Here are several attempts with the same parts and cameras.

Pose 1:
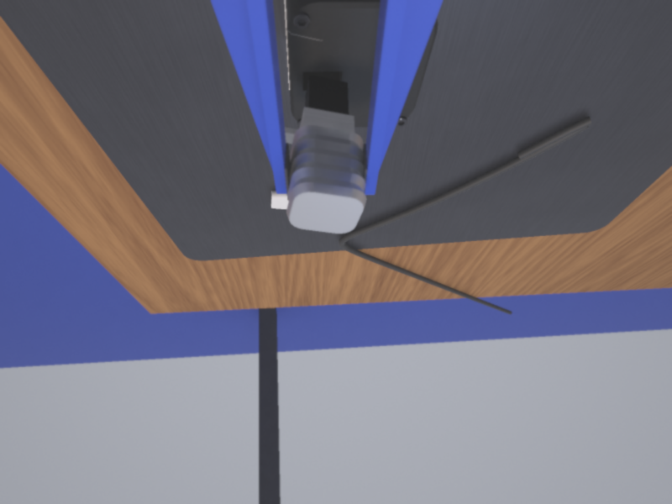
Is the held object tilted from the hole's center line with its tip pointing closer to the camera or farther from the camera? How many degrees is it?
7° farther

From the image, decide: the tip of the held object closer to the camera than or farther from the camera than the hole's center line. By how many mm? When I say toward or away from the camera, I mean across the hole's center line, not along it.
1.1 mm farther

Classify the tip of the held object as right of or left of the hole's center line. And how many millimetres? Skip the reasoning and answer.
1.4 mm right

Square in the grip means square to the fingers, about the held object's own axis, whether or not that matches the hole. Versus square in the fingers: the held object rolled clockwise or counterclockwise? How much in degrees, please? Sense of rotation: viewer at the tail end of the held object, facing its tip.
12° clockwise

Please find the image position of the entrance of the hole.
(322, 81)

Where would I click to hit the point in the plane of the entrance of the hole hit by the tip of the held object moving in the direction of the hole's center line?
(325, 82)

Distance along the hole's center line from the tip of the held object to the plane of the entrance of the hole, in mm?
2.7 mm

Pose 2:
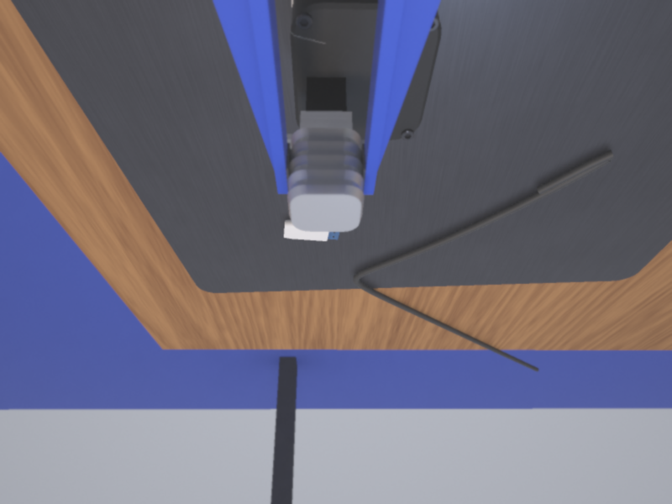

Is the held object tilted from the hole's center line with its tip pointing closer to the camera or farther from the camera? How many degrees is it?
0°

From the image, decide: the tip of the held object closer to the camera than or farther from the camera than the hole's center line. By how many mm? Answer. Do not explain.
0.0 mm

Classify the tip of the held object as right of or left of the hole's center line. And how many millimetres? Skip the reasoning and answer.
0.0 mm

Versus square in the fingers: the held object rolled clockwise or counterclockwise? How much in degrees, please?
0°

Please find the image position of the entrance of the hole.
(326, 87)

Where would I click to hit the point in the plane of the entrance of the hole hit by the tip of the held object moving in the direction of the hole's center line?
(326, 87)

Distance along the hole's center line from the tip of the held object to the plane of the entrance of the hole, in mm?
0.1 mm
